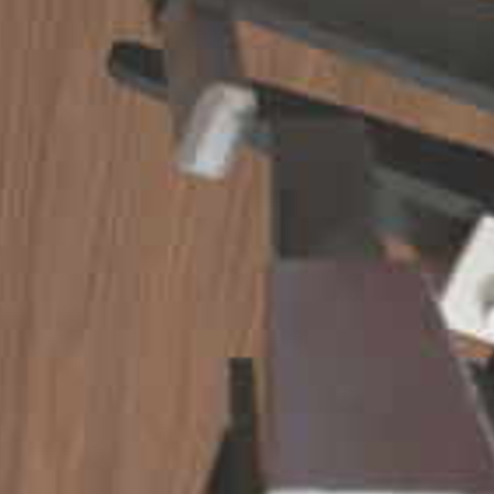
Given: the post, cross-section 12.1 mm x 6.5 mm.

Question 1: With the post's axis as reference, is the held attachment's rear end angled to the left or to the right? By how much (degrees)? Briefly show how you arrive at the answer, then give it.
Leading end at [316, 179]
30 mm back along its center line: [344, 349]
If it were straight, that would be at [366, 356]
The difference has a component of 20.6 px to the left
At about 10.6 px/mm, that's 20.6 / 10.6 = 1.9 mm
Its rear end leans asin(1.9 / 30) = 4° that way, so its leading end points to the right
Answer: 4 deg left
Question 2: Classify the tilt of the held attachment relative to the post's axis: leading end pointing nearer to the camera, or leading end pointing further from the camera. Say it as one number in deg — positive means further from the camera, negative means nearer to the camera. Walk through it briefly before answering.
If it were straight, the held attachment would be seen about 34° from end-on
It's seen about 32° from end-on
Its rear end leans 34 - 32 = 2° nearer to the camera, so its leading end points further from the camera
Answer: 2
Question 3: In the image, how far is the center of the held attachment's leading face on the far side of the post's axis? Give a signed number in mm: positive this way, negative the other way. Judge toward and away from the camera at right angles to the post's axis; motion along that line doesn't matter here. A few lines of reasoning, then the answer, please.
Leading end at [316, 179], post at [217, 139]
Gap along the axis ≈ 0.7 mm
Pushed straight on, it lands at [315, 175]
Its miss has a component of 55.7 px further from the camera
Scale that way ≈ 7.59 px/mm
Offset = 55.7 / 7.59 = 7.3 mm
Answer: 7.3
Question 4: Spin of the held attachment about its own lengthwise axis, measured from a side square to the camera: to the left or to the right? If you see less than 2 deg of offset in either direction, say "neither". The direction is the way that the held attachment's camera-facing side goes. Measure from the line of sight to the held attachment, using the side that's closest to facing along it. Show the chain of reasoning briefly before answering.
Across its leading end, its midline runs from [269, 178] to [363, 179]
Square to the camera, that would run from [269, 185] to [363, 173]
So it's rolled about 9° to the right
Answer: right
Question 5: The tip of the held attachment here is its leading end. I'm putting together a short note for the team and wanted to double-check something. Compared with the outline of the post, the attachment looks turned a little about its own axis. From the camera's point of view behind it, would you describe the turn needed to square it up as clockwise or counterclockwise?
Clockwise
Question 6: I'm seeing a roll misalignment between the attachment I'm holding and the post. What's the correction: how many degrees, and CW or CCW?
21° CW
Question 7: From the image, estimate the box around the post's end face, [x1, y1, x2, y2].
[193, 105, 240, 172]
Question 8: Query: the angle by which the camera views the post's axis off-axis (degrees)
32
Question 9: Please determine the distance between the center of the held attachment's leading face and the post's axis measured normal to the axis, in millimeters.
12.3
